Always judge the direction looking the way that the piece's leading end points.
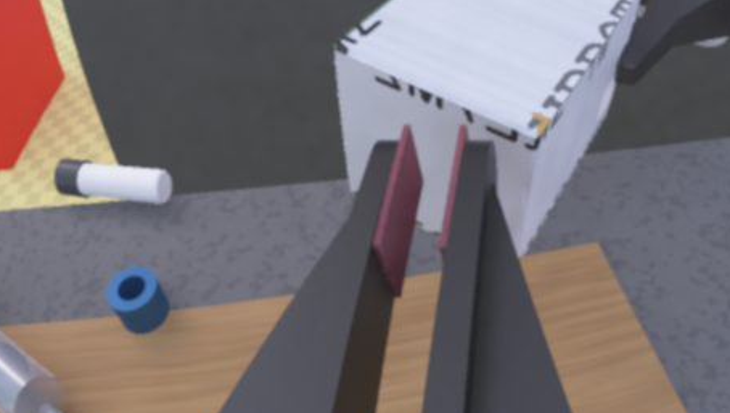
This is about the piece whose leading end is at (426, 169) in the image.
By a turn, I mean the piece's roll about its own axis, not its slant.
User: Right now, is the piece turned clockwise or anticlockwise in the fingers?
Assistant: Anticlockwise
